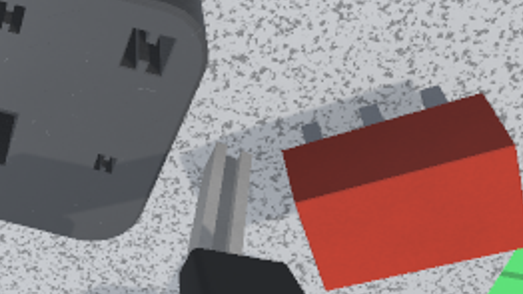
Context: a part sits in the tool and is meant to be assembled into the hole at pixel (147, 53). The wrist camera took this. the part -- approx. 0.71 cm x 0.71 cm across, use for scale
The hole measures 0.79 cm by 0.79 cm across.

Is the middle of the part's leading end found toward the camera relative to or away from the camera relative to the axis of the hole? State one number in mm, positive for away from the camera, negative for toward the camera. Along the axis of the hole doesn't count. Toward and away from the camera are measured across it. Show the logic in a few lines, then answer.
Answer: Tip at (227, 162), hole at (147, 53)
Gap along the axis ≈ 1.0 mm
Pushed straight in, it lands at (226, 159)
Its miss has a component of 114.7 px away from the camera
Scale that way ≈ 4.46 px/mm
Offset = 114.7 / 4.46 = 25.7 mm
=> 25.7
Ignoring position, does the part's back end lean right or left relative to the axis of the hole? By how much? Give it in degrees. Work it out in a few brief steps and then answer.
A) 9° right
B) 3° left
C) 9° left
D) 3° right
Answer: Tip at (227, 162)
20 mm back along its center line: (219, 218)
If it were straight, that would be at (237, 229)
The difference has a component of 17.6 px left
At about 5.92 px/mm, that's 17.6 / 5.92 = 3.0 mm
Its back end leans asin(3.0 / 20) = 9° that way, so its tip points right
=> C
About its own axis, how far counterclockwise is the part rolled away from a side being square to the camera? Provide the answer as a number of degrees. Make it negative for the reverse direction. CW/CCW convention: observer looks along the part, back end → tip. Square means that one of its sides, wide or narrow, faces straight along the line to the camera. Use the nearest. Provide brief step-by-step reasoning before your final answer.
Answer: Across its tip, its midline runs from (210, 156) to (244, 168)
Square to the camera, that would run from (208, 160) to (246, 164)
So it's rolled about 15° clockwise
=> -15
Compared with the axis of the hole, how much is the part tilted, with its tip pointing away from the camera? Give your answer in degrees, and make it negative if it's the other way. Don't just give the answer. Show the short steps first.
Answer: If it were straight, the part would be seen about 37° from end-on
It's seen about 30° from end-on
Its back end leans 37 - 30 = 7° toward the camera, so its tip points away from the camera
=> 7
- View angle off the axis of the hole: 29°
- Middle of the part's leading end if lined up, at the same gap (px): (147, 55)
